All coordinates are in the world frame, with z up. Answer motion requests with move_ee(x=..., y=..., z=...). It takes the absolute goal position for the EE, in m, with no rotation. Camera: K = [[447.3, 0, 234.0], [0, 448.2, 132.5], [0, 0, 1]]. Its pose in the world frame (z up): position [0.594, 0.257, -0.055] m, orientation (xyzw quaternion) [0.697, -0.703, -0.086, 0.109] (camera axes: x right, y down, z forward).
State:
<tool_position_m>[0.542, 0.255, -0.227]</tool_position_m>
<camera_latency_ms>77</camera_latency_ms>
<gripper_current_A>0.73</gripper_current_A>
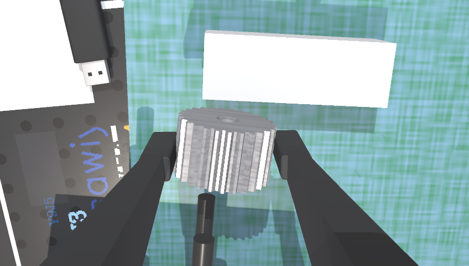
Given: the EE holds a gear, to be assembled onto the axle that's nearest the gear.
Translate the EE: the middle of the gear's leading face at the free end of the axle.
move_ee(x=0.515, y=0.262, z=-0.225)
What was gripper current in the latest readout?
0.73 A
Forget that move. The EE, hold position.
move_ee(x=0.542, y=0.255, z=-0.227)
